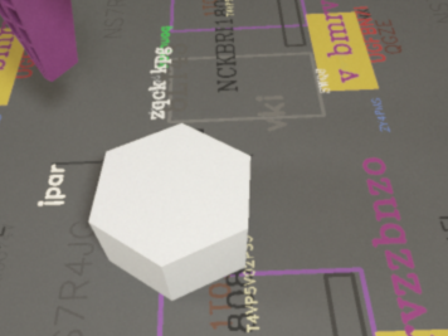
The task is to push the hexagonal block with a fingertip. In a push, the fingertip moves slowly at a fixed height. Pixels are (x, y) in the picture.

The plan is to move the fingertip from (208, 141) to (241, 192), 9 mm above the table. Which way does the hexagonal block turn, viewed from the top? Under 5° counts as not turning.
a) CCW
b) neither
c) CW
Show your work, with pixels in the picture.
In the picture, it goes mostly down.
The center of mass is at (177, 210). Projected to the push's height, it's at (178, 220).
The push's line passes right of the center of mass.
Pushing down, right of the center of mass, turns it clockwise.
Answer: c
